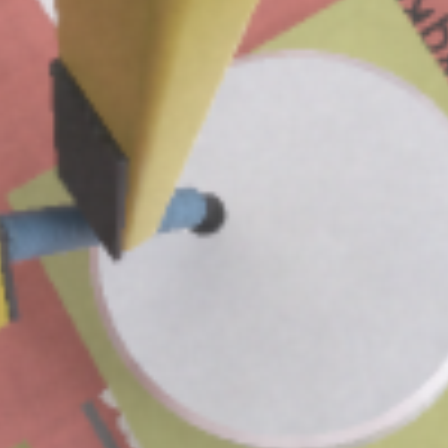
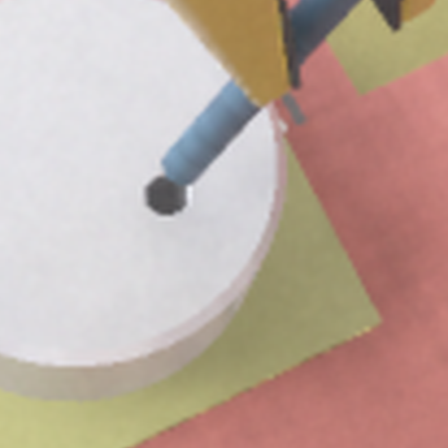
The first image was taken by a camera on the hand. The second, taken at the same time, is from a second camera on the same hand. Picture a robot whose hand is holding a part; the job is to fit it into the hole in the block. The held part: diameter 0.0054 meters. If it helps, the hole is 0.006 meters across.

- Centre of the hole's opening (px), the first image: [203, 214]
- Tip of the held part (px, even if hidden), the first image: [190, 207]
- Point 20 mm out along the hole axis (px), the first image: [183, 183]
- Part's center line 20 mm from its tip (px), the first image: [111, 220]
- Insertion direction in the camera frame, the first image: [0.20, 0.19, 0.96]
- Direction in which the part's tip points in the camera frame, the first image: [0.53, -0.09, 0.84]
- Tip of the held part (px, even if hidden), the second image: [178, 169]
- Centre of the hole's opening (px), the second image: [167, 194]
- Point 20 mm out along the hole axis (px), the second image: [179, 142]
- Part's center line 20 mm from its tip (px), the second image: [252, 86]
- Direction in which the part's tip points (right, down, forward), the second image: [-0.53, 0.59, 0.61]
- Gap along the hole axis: 8 mm
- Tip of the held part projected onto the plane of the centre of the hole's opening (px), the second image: [173, 190]
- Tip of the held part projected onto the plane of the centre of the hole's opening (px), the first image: [198, 218]

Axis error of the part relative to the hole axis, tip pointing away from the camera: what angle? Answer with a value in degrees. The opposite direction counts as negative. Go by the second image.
-19

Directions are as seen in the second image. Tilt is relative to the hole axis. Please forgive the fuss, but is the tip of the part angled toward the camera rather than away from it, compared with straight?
Yes

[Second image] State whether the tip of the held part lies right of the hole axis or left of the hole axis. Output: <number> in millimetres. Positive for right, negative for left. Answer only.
1

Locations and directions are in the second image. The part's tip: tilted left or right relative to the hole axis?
Left

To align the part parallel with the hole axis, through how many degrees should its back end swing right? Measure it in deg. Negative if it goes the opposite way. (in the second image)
-18

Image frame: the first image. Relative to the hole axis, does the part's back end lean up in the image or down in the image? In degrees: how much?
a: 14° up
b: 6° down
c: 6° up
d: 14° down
d
